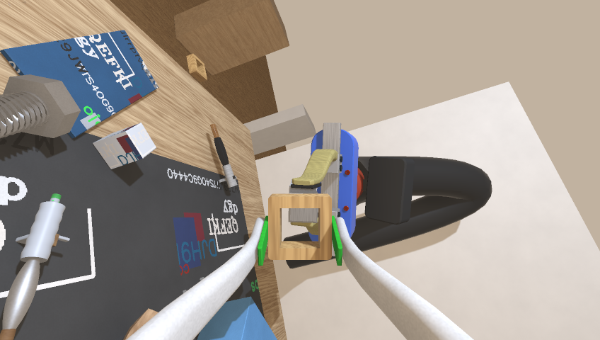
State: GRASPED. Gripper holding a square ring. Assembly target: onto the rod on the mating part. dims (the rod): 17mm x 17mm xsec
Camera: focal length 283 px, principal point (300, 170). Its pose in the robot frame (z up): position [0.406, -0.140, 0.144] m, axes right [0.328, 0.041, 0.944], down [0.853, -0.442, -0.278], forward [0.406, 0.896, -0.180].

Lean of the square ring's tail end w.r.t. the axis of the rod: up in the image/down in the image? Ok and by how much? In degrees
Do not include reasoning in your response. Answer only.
0.0 degrees

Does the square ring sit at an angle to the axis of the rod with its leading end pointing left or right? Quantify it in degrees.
0.0 degrees

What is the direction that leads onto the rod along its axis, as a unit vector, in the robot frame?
[0.37, 0.91, -0.17]

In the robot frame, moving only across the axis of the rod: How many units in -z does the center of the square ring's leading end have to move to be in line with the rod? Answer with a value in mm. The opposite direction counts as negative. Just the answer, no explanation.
-2.3

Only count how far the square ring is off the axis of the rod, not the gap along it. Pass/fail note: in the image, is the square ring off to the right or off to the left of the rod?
Off to the left

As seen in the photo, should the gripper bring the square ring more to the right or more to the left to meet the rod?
It should bring it more to the right.

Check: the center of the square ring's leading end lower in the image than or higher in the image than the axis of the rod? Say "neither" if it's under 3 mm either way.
neither

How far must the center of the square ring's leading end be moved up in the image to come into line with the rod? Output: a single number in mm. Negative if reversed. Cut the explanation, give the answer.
2.0

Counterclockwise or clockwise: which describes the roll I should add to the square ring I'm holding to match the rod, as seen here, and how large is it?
Clockwise, 1.8°.

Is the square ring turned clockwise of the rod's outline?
No.

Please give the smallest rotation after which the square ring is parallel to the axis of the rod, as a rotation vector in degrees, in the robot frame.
[0, 0, 0]

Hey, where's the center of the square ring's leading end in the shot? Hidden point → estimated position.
(300, 222)

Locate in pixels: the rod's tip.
(303, 208)

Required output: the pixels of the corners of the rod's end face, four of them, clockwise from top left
(290, 195), (316, 196), (315, 221), (290, 220)

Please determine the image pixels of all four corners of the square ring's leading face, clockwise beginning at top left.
(270, 193), (329, 193), (329, 251), (270, 251)

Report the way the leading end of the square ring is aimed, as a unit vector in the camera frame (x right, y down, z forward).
[0.00, -0.04, 1.00]

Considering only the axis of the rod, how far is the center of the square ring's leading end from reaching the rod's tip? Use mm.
Unclear when looking along the axis: roughly 22 to 40 mm. A look from the side would settle it.

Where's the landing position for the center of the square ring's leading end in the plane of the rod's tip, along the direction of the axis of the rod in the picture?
(300, 211)
